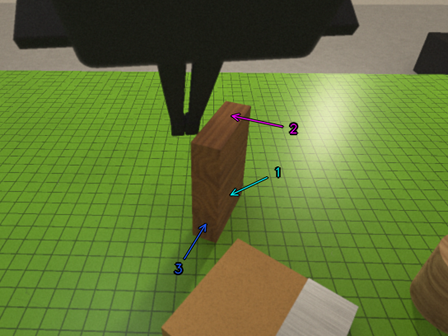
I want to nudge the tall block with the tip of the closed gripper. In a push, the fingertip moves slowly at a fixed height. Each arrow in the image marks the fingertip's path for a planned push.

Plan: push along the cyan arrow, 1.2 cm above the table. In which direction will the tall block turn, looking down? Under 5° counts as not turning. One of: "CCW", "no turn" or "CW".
CCW
